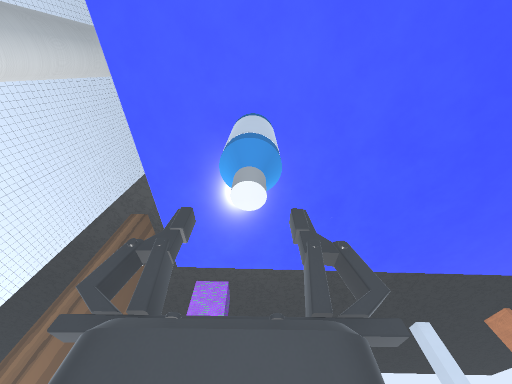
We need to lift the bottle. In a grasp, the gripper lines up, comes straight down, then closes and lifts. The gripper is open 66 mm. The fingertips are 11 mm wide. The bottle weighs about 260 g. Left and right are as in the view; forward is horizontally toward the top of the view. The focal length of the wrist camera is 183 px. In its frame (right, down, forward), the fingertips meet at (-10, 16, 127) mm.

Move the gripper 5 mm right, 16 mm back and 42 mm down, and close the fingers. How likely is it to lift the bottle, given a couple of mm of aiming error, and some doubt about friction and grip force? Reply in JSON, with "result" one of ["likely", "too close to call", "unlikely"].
{"result": "unlikely"}

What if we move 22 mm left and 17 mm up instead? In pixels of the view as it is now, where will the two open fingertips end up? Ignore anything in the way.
(150, 233) and (257, 234)

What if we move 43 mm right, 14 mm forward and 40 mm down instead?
(256, 170) and (336, 170)

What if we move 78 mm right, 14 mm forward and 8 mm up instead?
(313, 205) and (421, 206)

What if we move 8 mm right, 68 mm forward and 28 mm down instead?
(199, 100) and (307, 101)
